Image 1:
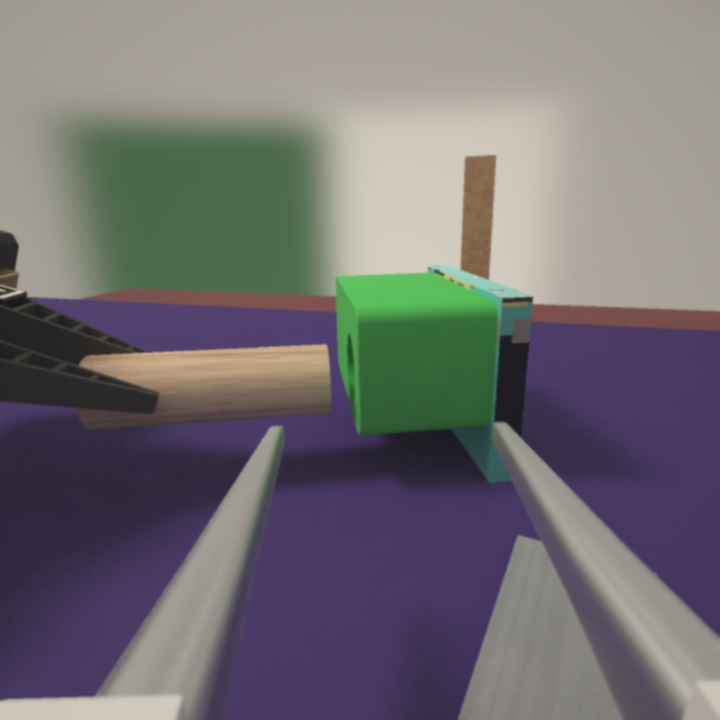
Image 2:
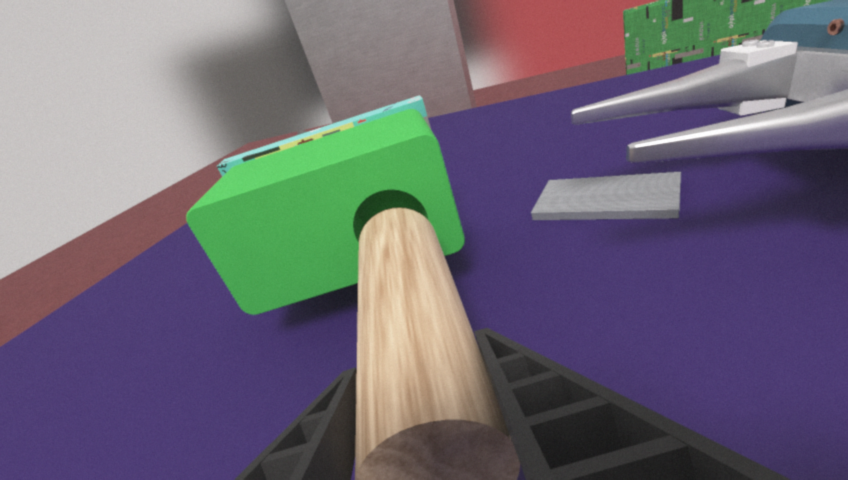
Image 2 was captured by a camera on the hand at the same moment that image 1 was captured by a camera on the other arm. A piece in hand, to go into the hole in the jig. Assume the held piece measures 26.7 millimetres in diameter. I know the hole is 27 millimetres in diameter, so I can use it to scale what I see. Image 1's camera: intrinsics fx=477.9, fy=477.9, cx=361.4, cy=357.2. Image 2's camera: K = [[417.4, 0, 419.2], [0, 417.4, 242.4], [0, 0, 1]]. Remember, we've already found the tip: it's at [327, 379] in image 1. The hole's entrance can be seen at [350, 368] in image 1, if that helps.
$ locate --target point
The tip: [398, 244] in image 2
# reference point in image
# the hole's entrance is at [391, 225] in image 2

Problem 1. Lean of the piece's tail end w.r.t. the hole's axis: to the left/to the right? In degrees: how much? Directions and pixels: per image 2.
1 degree right
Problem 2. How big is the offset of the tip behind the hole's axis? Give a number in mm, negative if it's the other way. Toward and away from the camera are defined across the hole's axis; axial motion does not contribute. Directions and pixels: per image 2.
+3.3
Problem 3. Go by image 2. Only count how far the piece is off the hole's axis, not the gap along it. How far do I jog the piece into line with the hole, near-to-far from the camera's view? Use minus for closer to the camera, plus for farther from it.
-3.3 mm
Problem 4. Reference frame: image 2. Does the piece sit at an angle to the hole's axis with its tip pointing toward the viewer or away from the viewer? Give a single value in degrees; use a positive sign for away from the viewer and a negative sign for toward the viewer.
+1
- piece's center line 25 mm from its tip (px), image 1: [261, 382]
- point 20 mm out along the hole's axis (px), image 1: [298, 371]
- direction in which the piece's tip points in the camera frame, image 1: [0.99, -0.05, 0.14]
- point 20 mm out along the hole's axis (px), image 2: [394, 251]
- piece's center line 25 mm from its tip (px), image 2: [404, 282]
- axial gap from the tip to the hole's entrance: 9.1 mm
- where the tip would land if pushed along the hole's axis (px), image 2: [396, 233]
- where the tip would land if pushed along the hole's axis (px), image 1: [351, 377]
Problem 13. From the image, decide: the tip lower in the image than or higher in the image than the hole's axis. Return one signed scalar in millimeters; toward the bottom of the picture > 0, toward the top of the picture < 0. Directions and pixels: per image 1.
+3.7
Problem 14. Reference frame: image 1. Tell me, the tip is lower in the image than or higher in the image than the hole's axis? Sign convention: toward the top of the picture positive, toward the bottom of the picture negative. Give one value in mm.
-3.7
